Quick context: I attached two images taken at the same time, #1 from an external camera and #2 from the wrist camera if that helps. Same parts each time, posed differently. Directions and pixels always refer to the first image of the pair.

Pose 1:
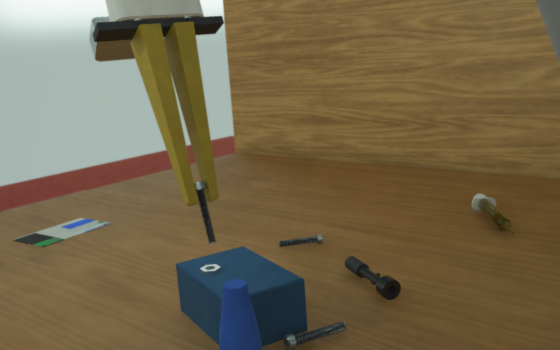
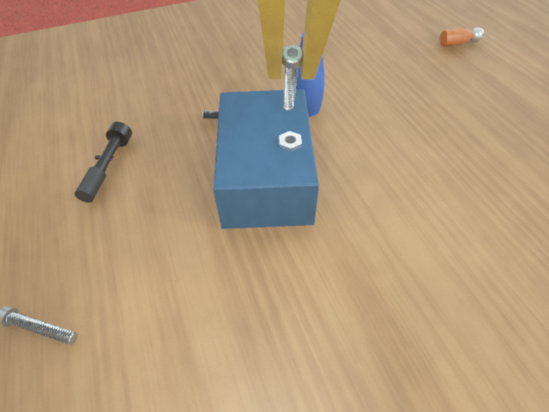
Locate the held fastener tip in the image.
(212, 243)
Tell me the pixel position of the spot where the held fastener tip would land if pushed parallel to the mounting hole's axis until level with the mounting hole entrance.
(215, 269)
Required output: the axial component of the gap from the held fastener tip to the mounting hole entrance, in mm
18.6 mm

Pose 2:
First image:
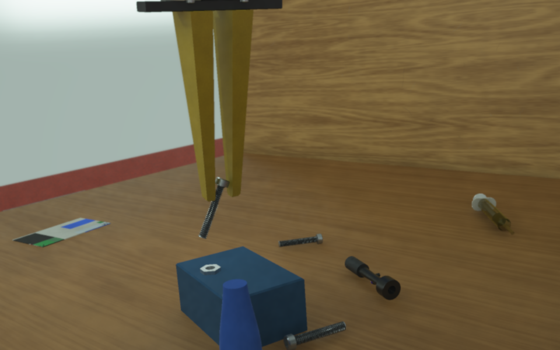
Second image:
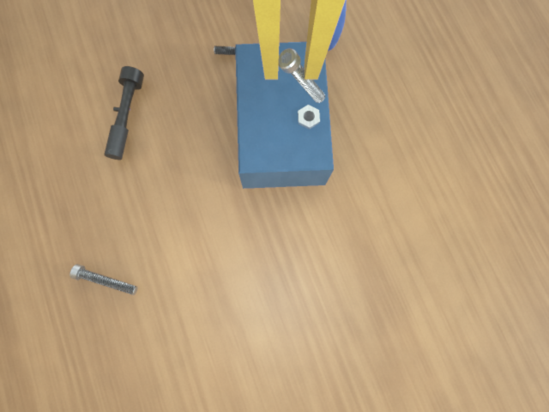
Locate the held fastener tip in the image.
(202, 237)
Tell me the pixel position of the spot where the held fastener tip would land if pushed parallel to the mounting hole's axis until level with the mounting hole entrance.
(205, 269)
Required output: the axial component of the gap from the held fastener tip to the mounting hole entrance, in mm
22.0 mm

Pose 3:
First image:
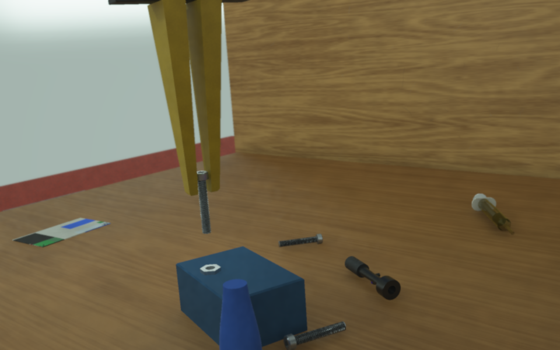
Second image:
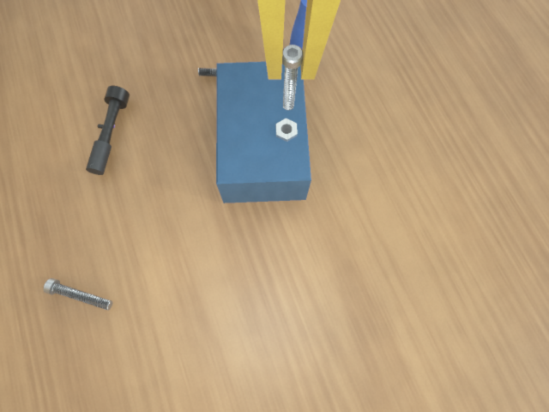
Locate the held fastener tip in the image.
(206, 232)
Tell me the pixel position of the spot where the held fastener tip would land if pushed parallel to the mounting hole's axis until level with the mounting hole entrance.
(210, 267)
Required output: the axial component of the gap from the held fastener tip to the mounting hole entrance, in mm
24.6 mm

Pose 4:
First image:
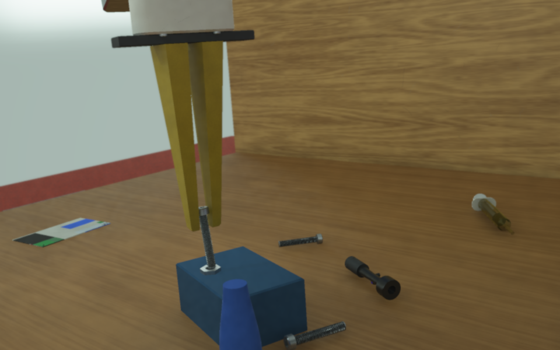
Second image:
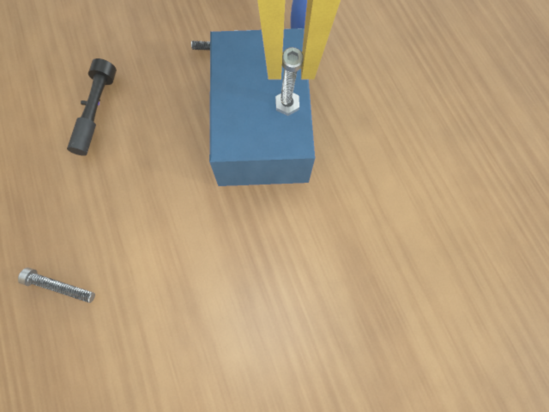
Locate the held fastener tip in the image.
(212, 267)
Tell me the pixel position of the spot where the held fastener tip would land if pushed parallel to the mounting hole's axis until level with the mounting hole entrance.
(212, 267)
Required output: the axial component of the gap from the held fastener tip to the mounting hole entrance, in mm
0.5 mm

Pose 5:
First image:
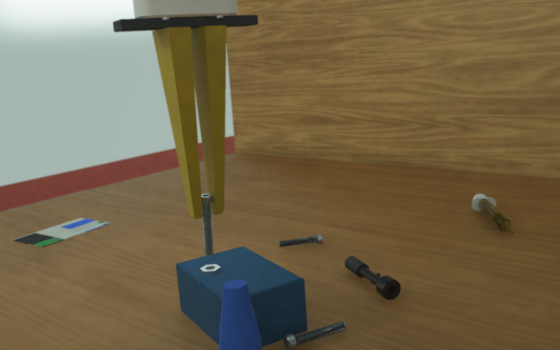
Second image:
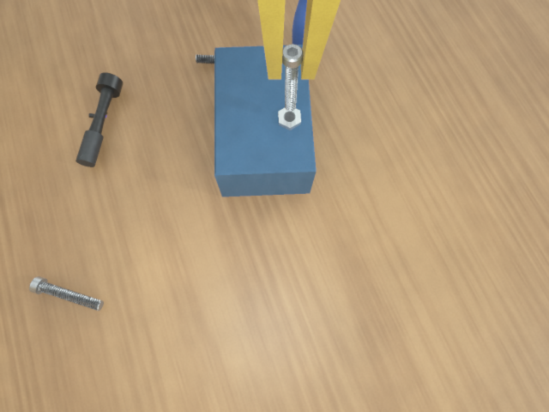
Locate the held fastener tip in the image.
(209, 254)
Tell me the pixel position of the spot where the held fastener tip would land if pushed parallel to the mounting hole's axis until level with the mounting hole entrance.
(210, 267)
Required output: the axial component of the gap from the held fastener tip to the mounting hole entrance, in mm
9.2 mm
